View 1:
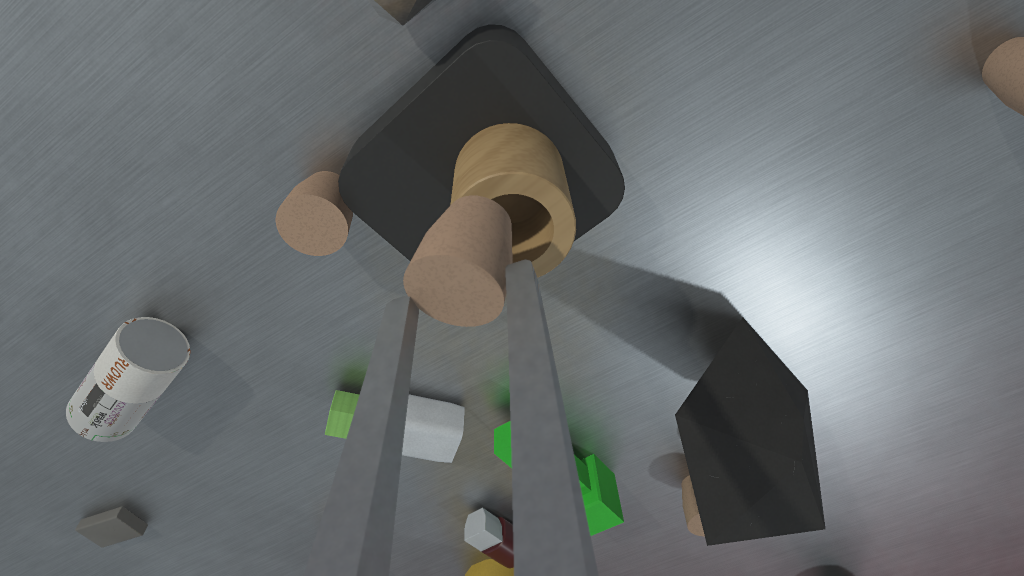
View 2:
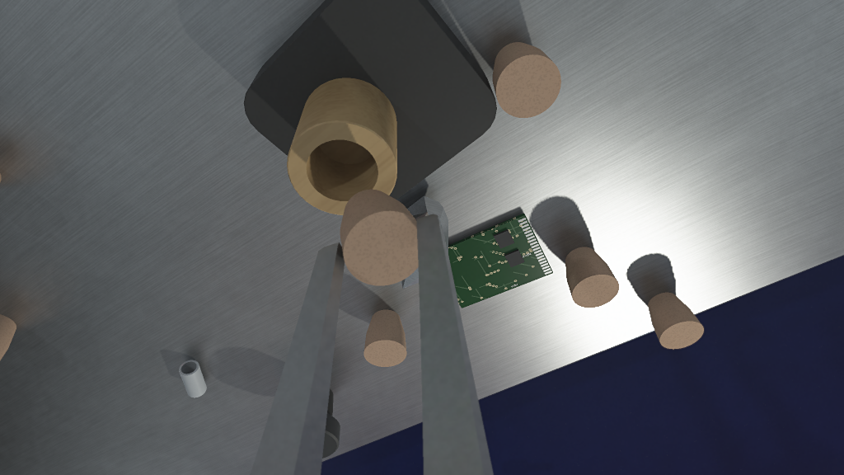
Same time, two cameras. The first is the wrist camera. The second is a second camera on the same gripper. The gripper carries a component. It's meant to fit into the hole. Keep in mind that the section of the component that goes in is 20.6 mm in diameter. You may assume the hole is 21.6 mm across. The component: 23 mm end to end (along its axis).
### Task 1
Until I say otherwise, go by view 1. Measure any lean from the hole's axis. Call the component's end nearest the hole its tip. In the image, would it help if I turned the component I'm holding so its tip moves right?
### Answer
No

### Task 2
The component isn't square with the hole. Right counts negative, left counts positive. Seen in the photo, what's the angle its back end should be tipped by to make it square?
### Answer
-13°

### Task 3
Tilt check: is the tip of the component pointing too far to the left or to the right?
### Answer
right

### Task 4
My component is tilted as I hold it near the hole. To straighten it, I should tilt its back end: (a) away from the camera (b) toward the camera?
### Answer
b

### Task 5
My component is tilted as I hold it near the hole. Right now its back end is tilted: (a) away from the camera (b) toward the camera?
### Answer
a

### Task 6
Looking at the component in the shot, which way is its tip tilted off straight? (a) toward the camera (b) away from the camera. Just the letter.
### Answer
a

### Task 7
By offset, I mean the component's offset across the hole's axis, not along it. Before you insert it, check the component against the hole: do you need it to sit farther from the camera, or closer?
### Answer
Farther

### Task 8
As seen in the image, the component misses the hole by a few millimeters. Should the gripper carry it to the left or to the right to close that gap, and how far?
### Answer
To the right, 8 mm
